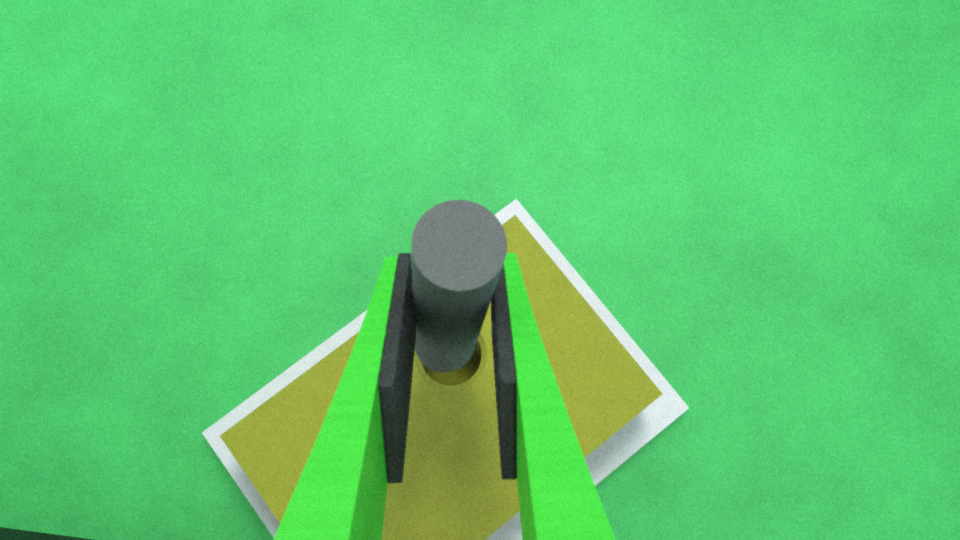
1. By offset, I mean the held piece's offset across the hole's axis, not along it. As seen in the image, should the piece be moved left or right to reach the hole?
Right

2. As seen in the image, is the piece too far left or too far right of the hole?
Too far left

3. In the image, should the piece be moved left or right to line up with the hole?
Right

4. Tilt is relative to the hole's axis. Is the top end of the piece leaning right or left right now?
Right

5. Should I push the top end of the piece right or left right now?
Left

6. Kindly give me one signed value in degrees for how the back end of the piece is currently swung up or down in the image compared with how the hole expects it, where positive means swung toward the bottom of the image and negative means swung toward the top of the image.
-3°

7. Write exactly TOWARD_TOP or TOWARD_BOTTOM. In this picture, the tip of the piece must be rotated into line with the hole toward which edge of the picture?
TOWARD_TOP
